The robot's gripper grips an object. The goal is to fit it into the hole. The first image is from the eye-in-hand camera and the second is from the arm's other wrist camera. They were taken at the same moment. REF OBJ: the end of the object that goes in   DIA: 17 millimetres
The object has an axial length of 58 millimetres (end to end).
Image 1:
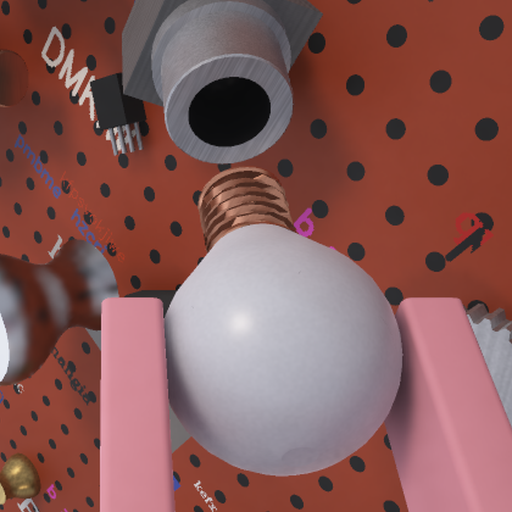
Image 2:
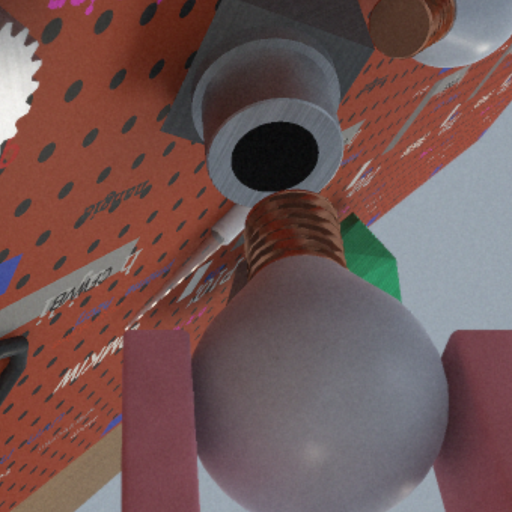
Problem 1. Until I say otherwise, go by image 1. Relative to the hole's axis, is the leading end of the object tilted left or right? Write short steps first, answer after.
Leading end at (240, 197)
50 mm back along its center line: (289, 411)
If it were straight, that would be at (277, 412)
The difference has a component of 12.1 px right
At about 6.72 px/mm, that's 12.1 / 6.72 = 1.8 mm
Its rear end leans asin(1.8 / 50) = 2° that way, so its leading end points left
Answer: left
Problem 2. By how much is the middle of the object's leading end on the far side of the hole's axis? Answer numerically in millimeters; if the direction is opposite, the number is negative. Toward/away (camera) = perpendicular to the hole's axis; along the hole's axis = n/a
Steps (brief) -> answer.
Image 1: leading end at (240, 197), hole at (229, 113)
Image 2: leading end at (290, 223), hole at (274, 158)
Let g be the gap along the axis, d the offset away from image 1's camera, and s the offset to the right in image 1
s ≈ -0.7 mm
In image 1 it looks 16.2 mm out along the axis: 0.57 g + 0.82 d = 16.2
In image 2 it looks 11.8 mm out along the axis: 0.62 g - 0.78 d - 0.01 s = 11.8
Solving: g = 23.4 mm, d = 3.5 mm
Answer: +3.5
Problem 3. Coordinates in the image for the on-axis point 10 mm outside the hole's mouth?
(234, 141)
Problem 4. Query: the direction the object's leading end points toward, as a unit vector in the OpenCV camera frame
[-0.04, -0.74, 0.67]
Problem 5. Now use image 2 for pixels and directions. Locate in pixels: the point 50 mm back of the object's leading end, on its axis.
(320, 462)
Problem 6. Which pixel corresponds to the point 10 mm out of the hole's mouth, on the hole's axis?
(280, 190)
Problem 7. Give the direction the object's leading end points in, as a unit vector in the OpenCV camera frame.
[0.04, -0.76, 0.65]
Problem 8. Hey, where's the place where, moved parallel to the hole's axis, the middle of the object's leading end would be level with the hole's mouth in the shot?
(276, 143)
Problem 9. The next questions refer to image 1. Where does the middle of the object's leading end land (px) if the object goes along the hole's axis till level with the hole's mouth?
(228, 127)
